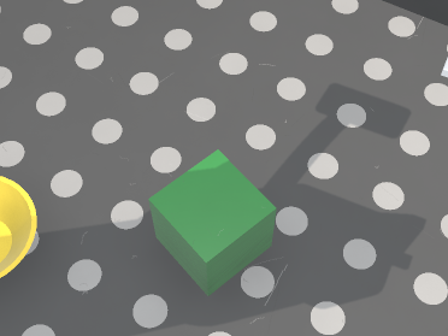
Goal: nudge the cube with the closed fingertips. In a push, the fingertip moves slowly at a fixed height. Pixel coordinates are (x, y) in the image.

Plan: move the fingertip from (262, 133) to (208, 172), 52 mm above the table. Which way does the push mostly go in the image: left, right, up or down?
left

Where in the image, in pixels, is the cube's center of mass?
(213, 223)

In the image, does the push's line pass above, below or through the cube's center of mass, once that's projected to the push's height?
Above it

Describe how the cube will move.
It slides, and turns counterclockwise by about 20° (seen from above).
